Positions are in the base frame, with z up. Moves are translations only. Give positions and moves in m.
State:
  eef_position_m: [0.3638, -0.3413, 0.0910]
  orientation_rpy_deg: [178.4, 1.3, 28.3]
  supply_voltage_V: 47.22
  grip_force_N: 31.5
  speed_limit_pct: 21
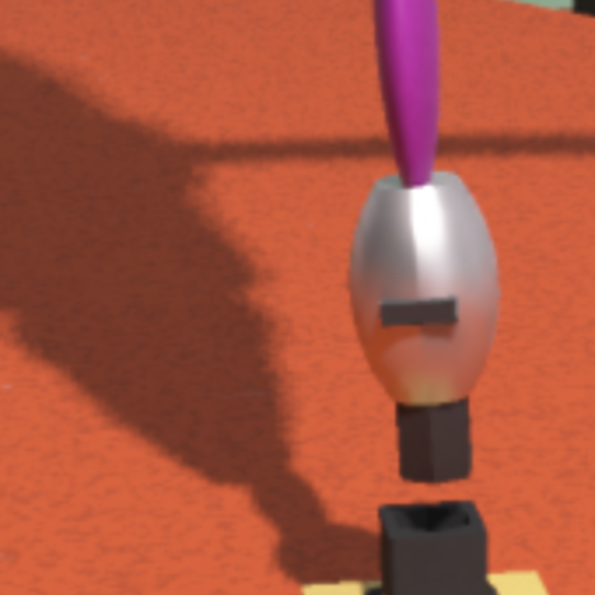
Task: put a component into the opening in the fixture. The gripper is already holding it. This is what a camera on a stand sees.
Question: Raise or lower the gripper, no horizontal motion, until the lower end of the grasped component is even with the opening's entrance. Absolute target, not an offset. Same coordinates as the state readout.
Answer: [0.3638, -0.3413, 0.0867]
